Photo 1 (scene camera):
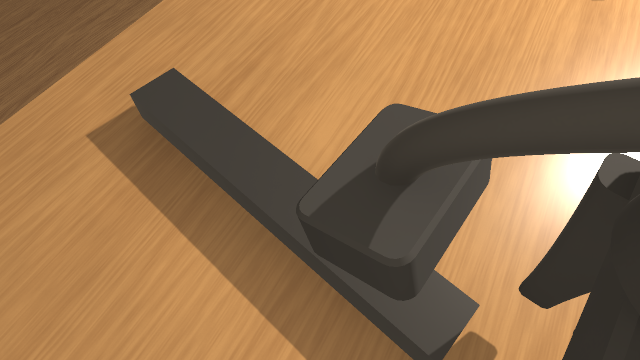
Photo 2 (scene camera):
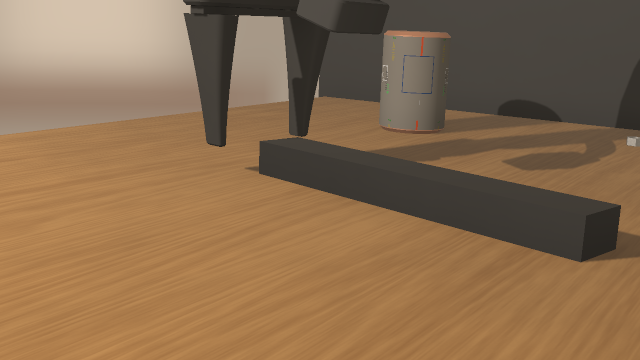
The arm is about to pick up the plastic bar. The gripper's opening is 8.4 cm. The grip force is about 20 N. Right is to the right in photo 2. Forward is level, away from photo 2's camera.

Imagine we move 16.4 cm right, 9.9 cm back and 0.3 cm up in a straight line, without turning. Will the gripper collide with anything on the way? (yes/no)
yes
